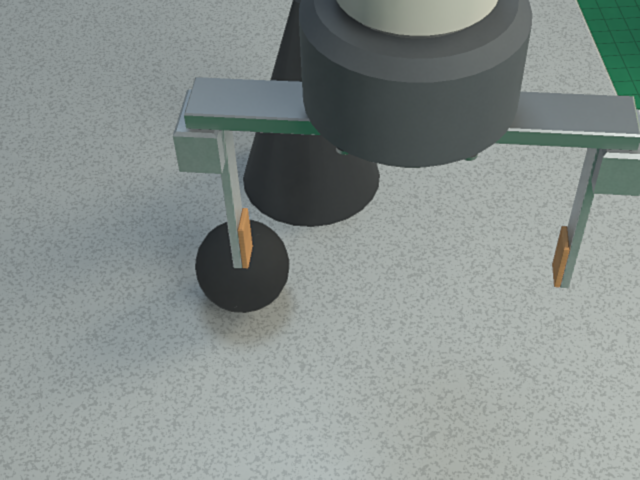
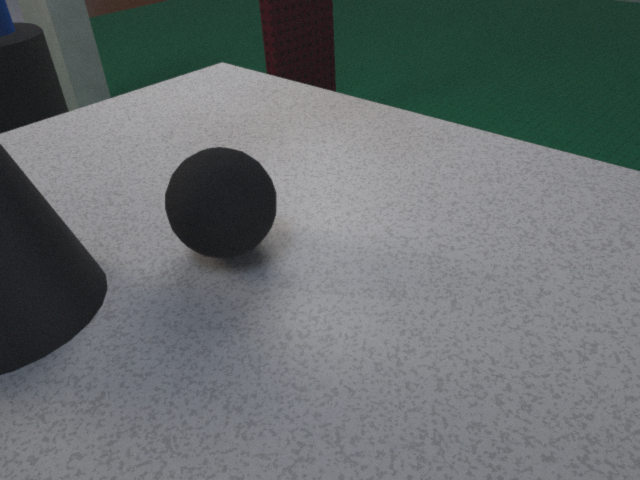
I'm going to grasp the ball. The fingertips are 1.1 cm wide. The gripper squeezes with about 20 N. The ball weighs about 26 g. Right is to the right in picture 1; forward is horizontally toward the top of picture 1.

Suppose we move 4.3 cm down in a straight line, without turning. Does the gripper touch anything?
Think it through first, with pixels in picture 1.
Path of the gripper's tip: [399, 266] to [395, 339]
Height above the table: 10.3 cm to 6.0 cm
Nothing is in the way.
Answer: No.
